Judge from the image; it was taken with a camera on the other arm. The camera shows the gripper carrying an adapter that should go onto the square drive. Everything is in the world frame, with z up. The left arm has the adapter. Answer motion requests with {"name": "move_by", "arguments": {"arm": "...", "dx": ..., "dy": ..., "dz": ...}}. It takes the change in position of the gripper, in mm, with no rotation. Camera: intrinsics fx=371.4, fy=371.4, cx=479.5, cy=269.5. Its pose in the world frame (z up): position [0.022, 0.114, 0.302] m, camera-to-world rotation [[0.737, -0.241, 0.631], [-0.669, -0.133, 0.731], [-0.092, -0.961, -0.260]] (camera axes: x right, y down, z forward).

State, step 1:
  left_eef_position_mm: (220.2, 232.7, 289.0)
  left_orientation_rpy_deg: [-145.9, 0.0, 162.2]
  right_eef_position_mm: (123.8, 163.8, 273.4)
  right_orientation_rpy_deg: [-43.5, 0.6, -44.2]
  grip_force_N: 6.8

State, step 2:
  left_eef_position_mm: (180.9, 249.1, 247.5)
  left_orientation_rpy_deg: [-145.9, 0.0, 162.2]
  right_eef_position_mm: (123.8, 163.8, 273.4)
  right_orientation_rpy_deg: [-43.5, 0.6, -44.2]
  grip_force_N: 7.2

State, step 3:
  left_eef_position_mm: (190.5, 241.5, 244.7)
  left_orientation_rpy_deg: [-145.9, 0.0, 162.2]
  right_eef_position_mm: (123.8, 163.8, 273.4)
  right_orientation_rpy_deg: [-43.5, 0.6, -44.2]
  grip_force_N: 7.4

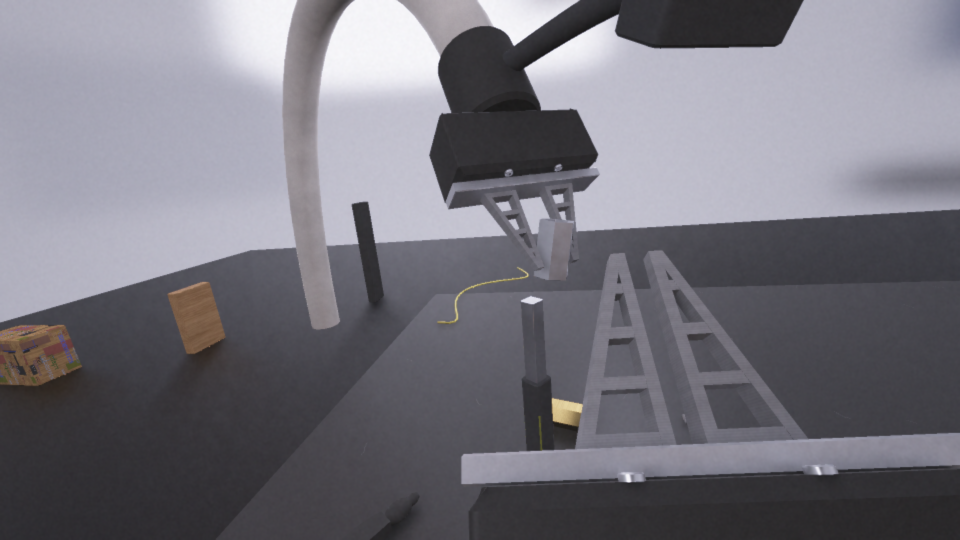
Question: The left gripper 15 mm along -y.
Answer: {"name": "move_by", "arguments": {"arm": "left", "dx": 0.0, "dy": -15.0, "dz": 0.0}}
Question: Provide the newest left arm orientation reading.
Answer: [-145.9, 0.0, 162.2]
